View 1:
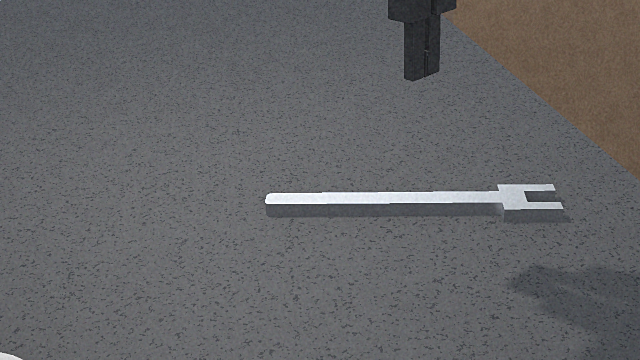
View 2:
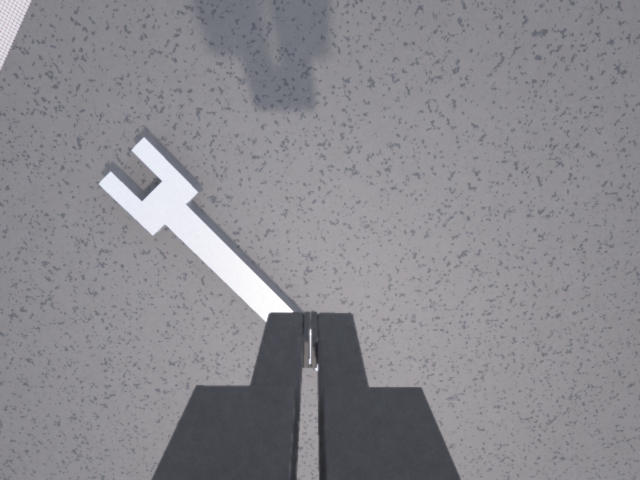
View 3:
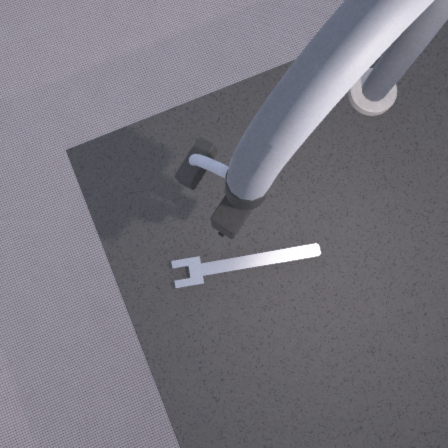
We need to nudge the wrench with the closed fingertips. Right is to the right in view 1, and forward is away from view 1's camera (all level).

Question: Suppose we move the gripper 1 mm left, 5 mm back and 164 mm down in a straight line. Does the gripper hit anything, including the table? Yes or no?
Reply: Yes
